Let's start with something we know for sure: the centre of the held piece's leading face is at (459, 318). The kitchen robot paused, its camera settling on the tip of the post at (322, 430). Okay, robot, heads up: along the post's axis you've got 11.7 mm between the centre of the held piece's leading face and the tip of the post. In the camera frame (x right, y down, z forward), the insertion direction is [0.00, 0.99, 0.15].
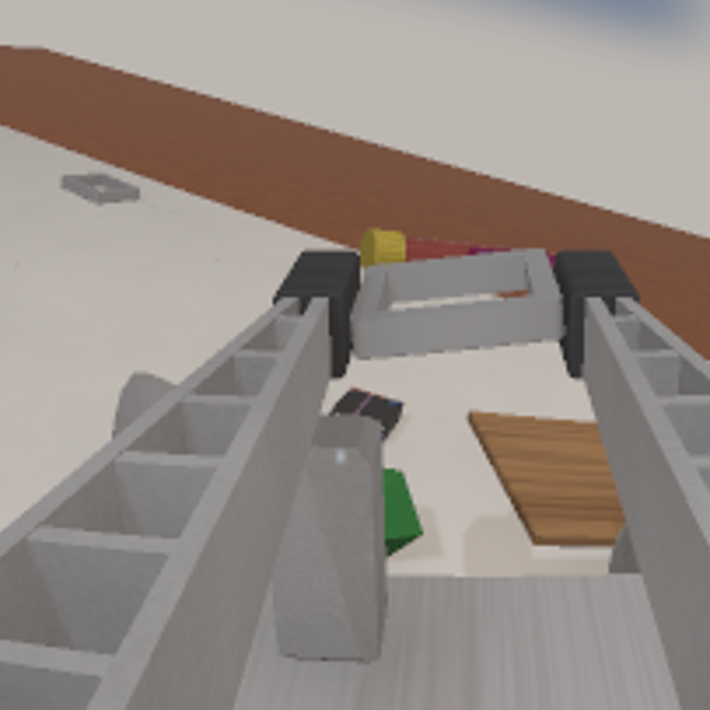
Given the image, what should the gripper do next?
Swing the held piece's rear end 6° right, pivoting on its leading end. Shift the held piece 19.2 mm left and 12.2 mm closer to the camera. Then push it straight on.
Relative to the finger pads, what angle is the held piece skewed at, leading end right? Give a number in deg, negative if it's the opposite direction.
+6
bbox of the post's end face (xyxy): [277, 413, 365, 448]
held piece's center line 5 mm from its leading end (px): (455, 284)
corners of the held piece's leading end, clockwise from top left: (371, 299), (546, 280), (566, 340), (353, 361)
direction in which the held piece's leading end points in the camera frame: [0.11, 0.98, 0.15]
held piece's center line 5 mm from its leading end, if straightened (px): (459, 284)
